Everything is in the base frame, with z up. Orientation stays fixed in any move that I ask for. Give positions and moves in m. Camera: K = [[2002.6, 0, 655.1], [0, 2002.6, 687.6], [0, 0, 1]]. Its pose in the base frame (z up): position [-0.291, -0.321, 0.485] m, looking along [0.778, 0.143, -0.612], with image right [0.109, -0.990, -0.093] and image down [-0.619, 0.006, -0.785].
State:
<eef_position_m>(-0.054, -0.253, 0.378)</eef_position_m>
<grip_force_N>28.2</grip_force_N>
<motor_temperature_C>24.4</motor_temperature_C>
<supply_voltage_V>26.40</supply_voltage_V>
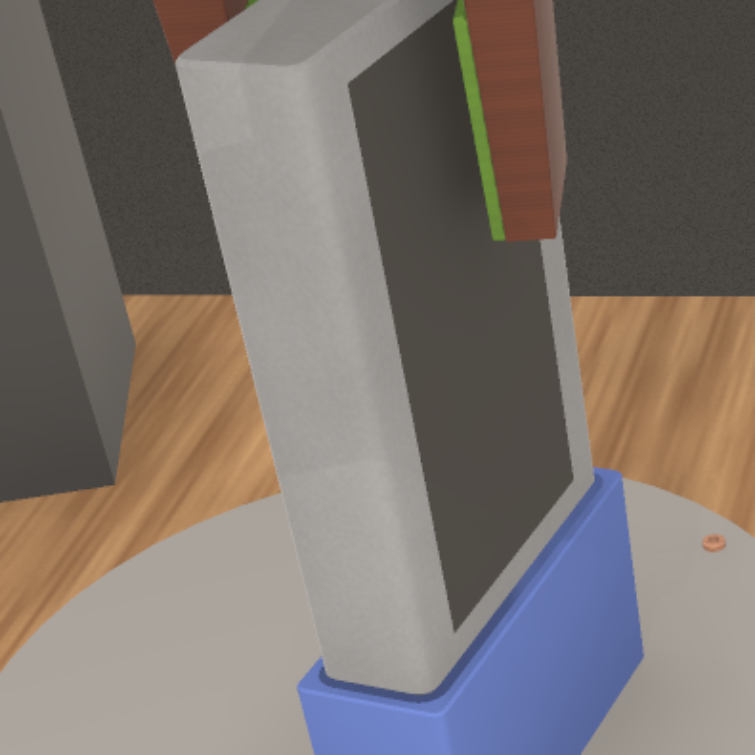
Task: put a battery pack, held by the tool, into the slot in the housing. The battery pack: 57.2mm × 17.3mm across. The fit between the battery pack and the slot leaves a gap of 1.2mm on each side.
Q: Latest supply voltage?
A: 26.40 V
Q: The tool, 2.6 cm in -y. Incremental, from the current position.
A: (0.000, -0.026, 0.000)
